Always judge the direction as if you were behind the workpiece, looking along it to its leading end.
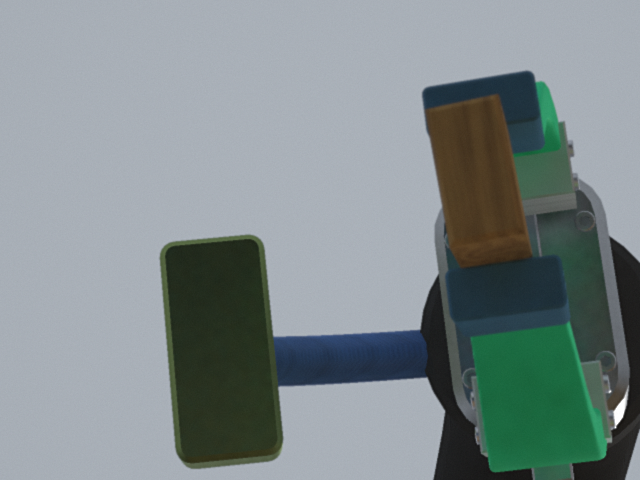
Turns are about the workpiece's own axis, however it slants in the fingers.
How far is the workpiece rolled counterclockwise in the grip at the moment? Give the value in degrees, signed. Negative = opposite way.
-3
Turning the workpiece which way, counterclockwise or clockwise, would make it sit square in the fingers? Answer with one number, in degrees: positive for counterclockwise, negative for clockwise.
+3
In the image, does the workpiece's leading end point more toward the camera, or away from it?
toward
